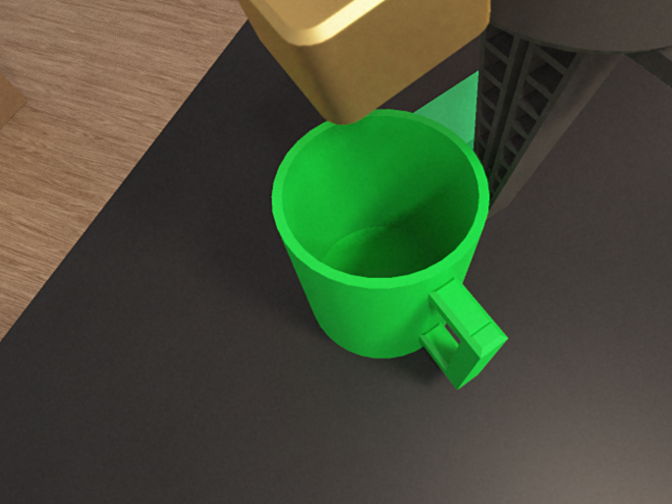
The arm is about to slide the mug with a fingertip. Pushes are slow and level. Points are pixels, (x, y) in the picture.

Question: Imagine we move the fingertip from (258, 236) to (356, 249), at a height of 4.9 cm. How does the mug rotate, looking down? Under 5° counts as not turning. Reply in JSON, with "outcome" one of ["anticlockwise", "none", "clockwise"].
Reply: {"outcome": "none"}
